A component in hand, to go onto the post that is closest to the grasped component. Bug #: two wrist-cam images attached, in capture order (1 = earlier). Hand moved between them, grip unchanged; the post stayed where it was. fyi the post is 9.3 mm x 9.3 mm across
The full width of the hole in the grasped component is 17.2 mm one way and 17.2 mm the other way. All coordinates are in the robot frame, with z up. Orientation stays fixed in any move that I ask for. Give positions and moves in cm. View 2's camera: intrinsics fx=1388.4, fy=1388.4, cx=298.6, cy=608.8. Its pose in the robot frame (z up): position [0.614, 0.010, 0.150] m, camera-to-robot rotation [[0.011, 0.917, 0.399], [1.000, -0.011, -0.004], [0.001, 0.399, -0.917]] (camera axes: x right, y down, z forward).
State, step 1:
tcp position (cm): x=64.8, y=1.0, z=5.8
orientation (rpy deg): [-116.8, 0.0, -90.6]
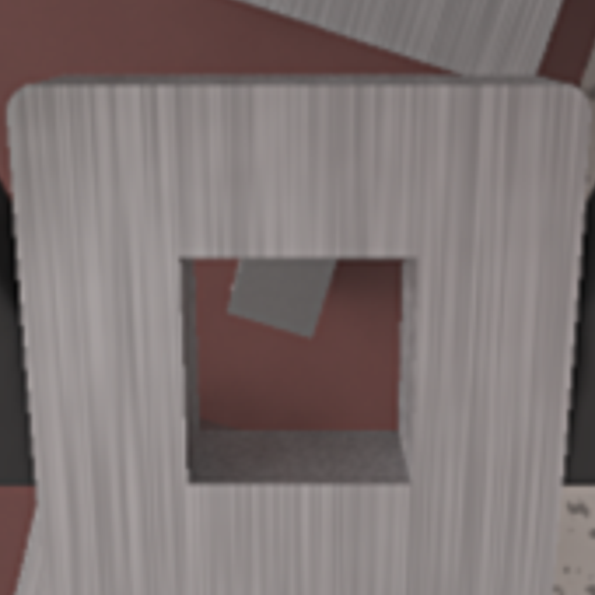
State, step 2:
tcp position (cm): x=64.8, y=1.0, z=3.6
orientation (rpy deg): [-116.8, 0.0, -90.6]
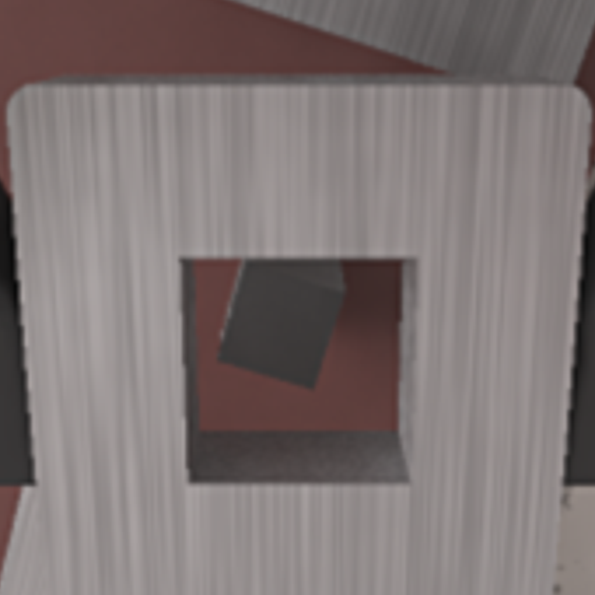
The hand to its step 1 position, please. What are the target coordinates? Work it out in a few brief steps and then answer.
Now at x=64.8, y=1.0, z=3.6
Move by x=0.0, y=0.0, z=2.2
x: 64.8 + 0.0 = 64.8
y: 1.0 + 0.0 = 1.0
z: 3.6 + 2.2 = 5.8
=> x=64.8, y=1.0, z=5.8
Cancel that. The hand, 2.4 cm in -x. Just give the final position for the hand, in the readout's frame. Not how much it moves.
x=62.4, y=1.0, z=3.6
